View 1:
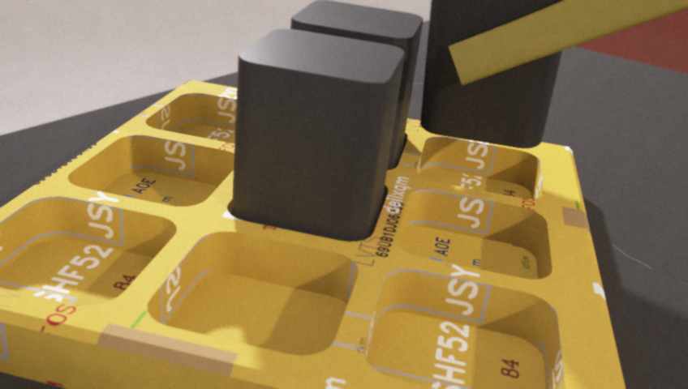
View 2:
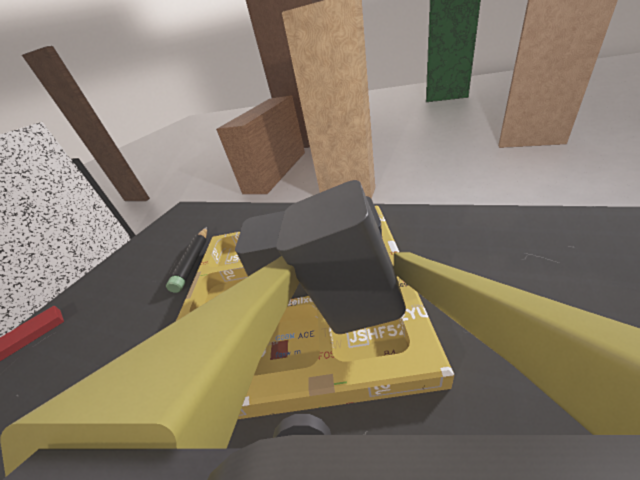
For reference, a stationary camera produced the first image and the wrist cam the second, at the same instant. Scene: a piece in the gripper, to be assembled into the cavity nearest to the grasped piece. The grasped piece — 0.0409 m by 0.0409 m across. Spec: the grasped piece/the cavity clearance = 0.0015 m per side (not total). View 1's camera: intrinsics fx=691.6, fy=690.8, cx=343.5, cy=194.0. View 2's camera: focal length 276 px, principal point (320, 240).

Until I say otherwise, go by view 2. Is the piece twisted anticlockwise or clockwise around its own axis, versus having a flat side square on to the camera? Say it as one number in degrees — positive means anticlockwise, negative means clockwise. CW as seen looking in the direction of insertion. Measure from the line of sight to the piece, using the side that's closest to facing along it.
-14
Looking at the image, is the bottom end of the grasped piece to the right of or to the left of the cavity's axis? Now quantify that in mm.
1.4 mm right
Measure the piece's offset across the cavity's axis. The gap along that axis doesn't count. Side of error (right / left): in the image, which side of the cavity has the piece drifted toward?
Right
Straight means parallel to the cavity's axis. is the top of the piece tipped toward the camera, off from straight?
no
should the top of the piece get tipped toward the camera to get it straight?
yes
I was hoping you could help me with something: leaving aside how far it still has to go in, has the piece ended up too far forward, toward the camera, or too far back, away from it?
back
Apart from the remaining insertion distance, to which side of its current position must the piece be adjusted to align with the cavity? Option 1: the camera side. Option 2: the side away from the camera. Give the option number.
1
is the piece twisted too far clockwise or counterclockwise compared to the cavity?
clockwise
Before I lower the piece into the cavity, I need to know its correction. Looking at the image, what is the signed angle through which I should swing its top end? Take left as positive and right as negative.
-14°
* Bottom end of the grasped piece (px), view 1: (485, 109)
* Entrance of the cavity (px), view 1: (480, 164)
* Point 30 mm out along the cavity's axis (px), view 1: (498, 85)
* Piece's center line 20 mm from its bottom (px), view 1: (493, 58)
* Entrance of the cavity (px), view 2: (365, 323)
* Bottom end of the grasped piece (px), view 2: (364, 297)
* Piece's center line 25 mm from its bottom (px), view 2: (348, 266)
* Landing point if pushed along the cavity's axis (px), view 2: (367, 319)
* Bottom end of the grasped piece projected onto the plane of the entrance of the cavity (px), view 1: (474, 162)
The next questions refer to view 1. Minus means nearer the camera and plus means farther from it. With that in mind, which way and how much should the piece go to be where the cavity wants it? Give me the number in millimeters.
-1.5 mm
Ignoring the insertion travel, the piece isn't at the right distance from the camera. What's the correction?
Bring it closer to the camera.
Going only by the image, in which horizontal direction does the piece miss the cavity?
Leftward
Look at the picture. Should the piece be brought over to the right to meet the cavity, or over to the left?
right
